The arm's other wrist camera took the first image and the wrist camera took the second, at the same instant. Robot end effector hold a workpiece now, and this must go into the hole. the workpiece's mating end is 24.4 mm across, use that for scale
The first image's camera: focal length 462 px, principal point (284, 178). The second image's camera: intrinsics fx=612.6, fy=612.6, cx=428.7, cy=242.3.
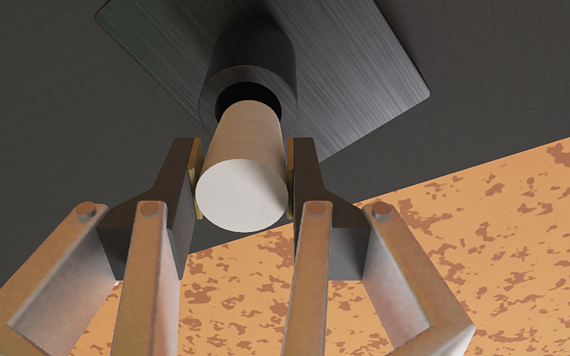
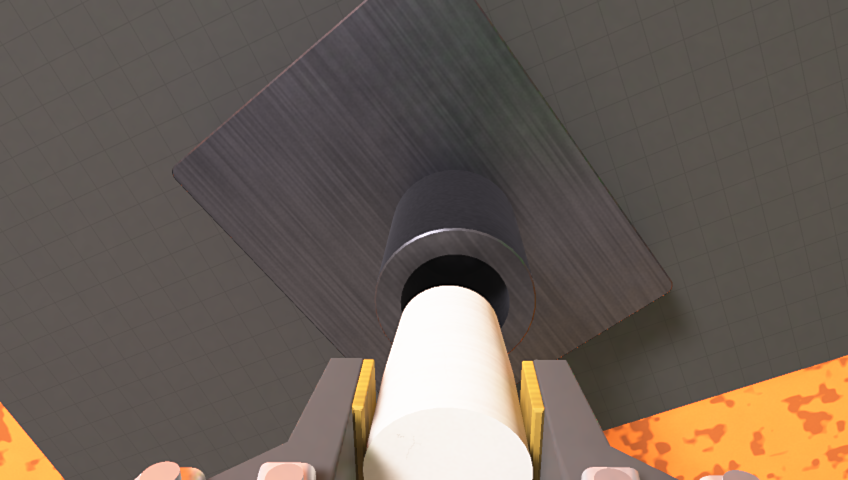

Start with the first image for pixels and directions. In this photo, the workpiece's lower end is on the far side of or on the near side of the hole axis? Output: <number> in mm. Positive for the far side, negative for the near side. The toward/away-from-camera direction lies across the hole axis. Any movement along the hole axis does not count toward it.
-0.4
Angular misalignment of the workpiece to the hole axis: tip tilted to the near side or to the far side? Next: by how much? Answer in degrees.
3° to the far side
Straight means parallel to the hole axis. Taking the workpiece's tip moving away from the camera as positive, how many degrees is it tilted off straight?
3°
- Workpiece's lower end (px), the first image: (250, 127)
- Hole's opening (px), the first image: (248, 112)
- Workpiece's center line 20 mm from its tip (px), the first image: (246, 158)
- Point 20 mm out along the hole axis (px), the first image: (244, 142)
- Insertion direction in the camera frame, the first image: [0.00, -0.62, 0.79]
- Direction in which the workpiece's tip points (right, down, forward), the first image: [-0.01, -0.58, 0.82]
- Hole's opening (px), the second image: (454, 304)
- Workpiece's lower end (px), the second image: (449, 329)
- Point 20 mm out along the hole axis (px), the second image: (455, 352)
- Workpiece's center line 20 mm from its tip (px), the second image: (448, 389)
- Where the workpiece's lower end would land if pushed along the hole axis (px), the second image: (449, 304)
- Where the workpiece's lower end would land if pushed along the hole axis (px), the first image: (251, 111)
